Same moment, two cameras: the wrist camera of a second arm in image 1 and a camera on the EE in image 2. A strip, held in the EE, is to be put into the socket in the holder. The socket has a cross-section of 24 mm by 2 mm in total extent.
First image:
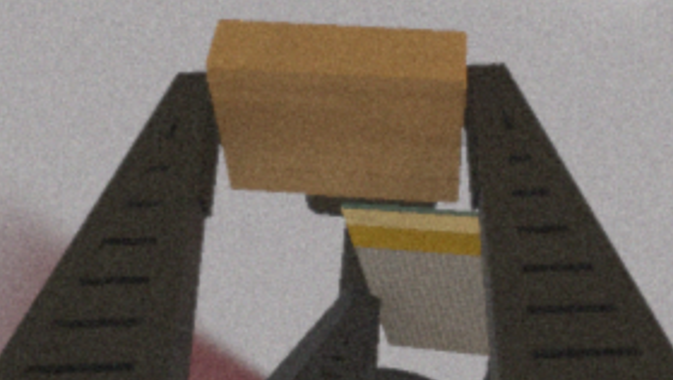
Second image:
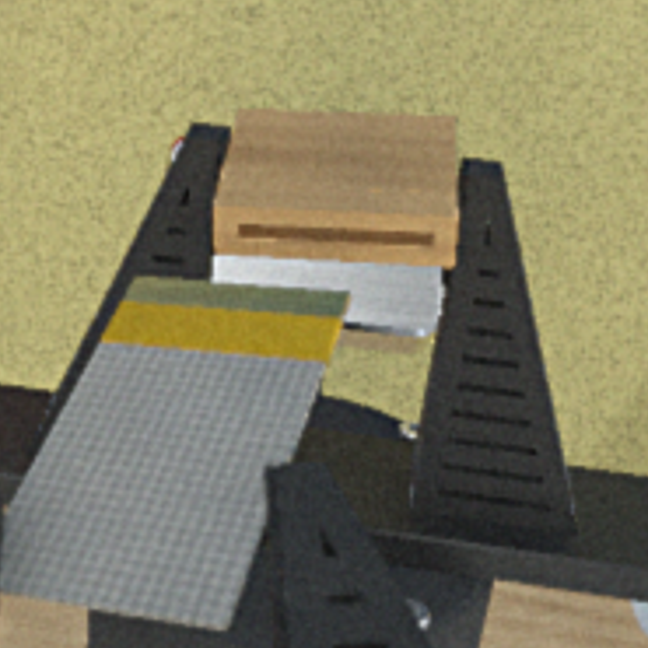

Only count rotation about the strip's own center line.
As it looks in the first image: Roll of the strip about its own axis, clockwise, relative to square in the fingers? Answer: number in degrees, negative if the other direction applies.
10
